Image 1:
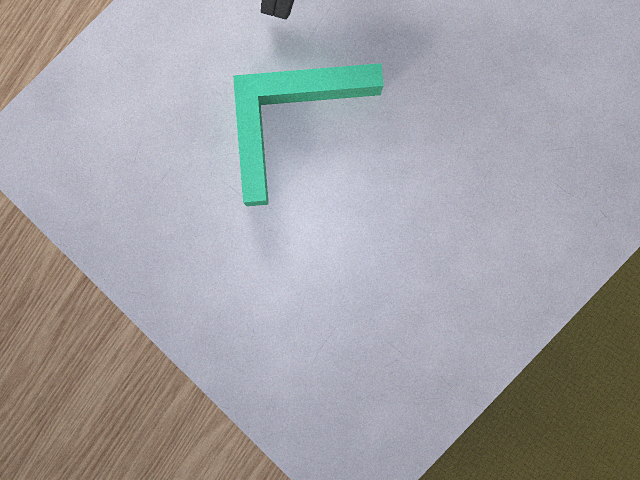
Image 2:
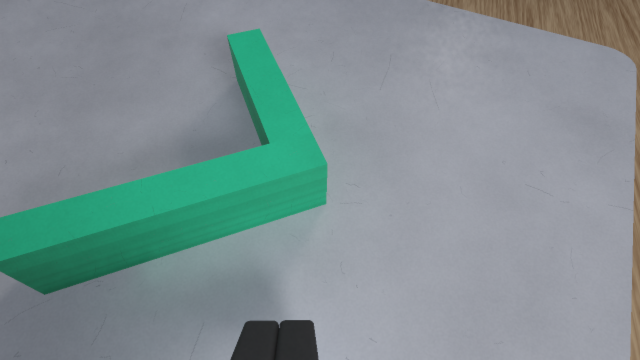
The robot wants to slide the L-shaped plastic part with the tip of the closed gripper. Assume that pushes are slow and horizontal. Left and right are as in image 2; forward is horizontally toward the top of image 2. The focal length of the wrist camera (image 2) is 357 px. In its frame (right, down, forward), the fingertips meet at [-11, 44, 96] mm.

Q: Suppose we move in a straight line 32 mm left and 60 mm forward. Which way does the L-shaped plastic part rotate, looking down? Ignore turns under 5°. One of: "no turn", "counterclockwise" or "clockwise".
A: clockwise

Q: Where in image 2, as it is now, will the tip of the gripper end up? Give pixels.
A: [202, 168]

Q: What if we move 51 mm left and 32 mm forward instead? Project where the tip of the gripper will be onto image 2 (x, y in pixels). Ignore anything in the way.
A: [127, 236]

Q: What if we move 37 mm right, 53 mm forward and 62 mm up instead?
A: [441, 15]

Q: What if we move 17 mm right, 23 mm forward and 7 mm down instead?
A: [340, 272]

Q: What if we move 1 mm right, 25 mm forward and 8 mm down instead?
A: [289, 264]

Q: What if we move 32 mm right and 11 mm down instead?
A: [393, 350]
